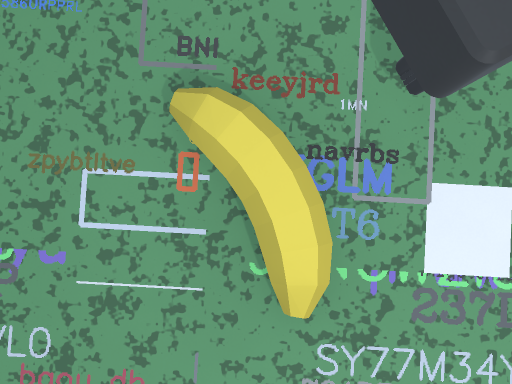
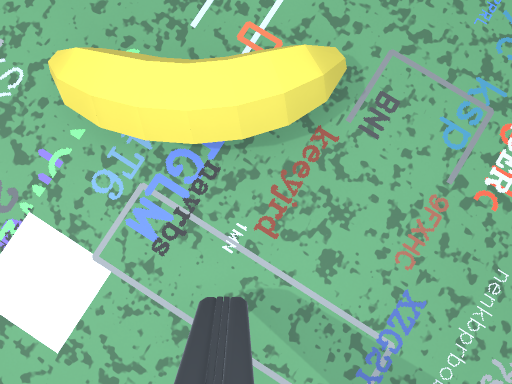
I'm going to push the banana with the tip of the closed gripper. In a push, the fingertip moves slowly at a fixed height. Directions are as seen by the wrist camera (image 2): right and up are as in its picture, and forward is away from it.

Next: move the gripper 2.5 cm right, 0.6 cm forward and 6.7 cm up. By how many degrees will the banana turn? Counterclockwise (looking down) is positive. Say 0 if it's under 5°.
17
